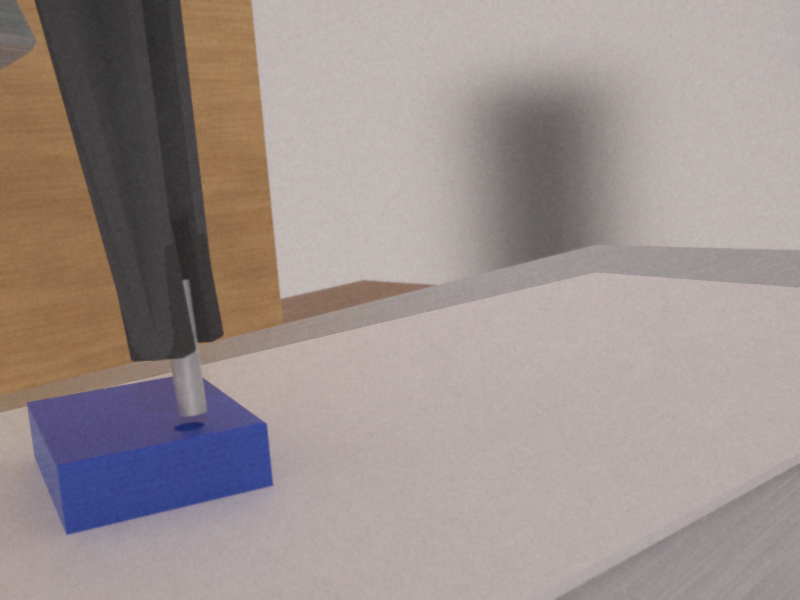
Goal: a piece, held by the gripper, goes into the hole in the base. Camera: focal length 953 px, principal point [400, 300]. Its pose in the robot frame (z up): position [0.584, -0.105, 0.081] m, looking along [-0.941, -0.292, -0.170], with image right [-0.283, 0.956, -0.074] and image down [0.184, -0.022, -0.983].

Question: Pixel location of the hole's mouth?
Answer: [189, 426]
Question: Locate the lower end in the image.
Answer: [192, 413]
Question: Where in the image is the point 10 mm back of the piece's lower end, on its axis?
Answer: [187, 372]
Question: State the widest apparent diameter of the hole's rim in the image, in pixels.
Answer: 31
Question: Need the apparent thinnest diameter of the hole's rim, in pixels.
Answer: 8
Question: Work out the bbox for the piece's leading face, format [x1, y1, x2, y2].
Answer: [178, 409, 207, 416]
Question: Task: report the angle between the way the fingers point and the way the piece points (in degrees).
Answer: 6
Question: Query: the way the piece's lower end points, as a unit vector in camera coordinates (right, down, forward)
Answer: [0.12, 0.99, 0.09]
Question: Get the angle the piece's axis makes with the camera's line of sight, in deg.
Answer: 80
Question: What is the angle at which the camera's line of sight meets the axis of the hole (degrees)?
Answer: 74
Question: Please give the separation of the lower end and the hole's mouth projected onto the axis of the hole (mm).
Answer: 2.6
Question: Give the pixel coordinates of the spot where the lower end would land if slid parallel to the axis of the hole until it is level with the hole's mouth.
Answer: [193, 423]
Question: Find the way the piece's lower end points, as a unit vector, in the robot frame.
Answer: [0.06, 0.07, -1.00]
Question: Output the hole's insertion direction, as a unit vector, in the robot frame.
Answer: [0.00, 0.00, -1.00]
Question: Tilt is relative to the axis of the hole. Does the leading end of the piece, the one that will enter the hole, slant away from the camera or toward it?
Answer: toward
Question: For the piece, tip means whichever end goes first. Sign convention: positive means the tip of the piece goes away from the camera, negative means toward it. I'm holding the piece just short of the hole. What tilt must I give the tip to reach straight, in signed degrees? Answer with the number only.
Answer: 5
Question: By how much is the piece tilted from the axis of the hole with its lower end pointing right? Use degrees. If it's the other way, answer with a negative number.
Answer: 1
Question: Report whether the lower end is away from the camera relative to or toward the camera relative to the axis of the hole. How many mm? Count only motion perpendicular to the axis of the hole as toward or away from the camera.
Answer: 2.2 mm away
